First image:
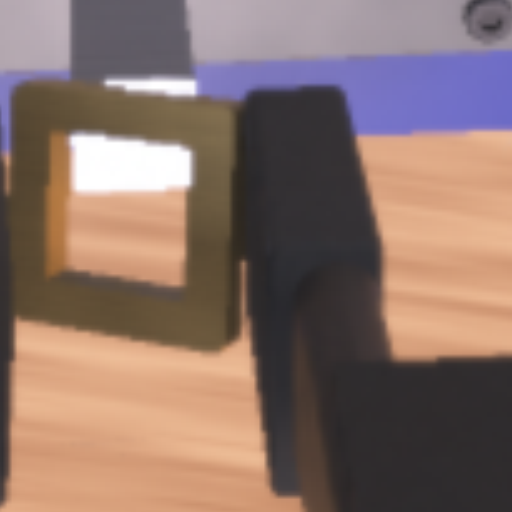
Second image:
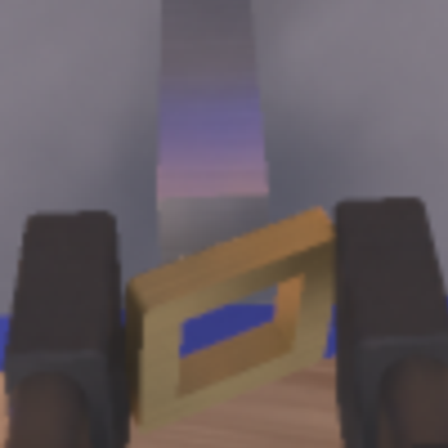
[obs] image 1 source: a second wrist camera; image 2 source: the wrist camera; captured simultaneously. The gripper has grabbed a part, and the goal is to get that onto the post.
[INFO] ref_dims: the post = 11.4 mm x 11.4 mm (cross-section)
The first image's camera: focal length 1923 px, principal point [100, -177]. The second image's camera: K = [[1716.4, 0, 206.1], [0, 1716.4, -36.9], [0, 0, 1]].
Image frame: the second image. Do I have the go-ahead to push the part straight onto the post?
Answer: No. Tilt the part's tail end 25 degrees to the left and 22 degrees toward the viewer, pivoting on its leading end. Then slide it straight on.
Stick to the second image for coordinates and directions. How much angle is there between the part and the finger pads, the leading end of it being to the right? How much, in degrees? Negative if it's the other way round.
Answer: -25
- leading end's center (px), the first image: [135, 206]
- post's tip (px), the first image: [135, 135]
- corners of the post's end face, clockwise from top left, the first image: [70, 85], [195, 79], [198, 185], [76, 190]
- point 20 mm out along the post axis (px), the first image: [142, 264]
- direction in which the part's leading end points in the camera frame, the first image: [0.43, -0.03, 0.90]
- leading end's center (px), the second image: [220, 305]
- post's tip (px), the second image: [214, 243]
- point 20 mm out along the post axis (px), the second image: [219, 361]
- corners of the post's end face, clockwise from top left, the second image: [157, 198], [268, 193], [271, 287], [163, 291]
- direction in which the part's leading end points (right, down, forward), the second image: [-0.45, -0.63, 0.64]
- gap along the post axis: 11.2 mm
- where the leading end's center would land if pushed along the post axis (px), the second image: [217, 242]
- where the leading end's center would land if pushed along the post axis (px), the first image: [131, 137]
